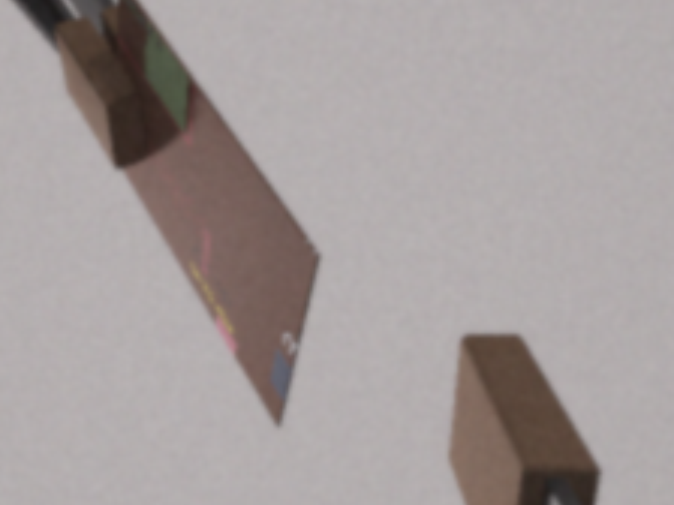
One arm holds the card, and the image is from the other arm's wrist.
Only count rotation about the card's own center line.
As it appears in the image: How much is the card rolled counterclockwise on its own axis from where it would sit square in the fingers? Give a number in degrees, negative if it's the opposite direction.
-6.1

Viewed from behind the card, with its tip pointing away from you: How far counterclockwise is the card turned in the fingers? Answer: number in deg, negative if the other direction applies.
6.1

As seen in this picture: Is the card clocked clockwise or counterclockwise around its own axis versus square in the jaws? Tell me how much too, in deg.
clockwise, 6.1°

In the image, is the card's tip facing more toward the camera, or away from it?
toward
